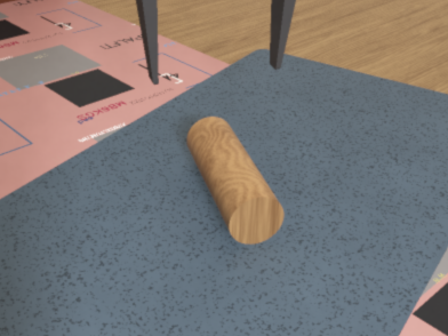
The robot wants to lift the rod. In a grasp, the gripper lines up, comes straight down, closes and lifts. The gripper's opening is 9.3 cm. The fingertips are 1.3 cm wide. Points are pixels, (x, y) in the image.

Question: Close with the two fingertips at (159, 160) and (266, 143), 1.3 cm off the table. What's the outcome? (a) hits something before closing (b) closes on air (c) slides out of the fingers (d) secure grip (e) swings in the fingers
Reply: d
